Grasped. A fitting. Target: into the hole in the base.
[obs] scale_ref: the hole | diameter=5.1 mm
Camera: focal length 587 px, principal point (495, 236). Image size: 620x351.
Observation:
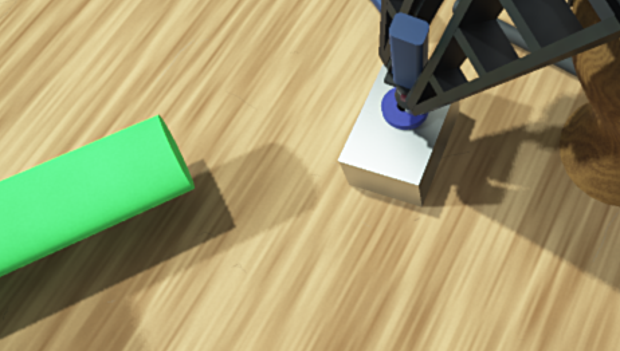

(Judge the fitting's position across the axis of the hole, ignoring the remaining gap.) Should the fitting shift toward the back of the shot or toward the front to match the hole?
Toward the back
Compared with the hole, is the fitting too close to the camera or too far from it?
Too close
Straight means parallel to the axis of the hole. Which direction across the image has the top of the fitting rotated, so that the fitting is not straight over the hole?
Right
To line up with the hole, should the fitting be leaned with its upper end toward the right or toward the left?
Its upper end should be leaned toward the left.
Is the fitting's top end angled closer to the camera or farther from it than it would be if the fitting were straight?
It's angled closer to the camera.
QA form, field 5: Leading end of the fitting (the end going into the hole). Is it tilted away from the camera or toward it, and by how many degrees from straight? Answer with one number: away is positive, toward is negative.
10°
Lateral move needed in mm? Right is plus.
-2 mm
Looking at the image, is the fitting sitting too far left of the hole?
No
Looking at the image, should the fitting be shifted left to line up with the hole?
Yes
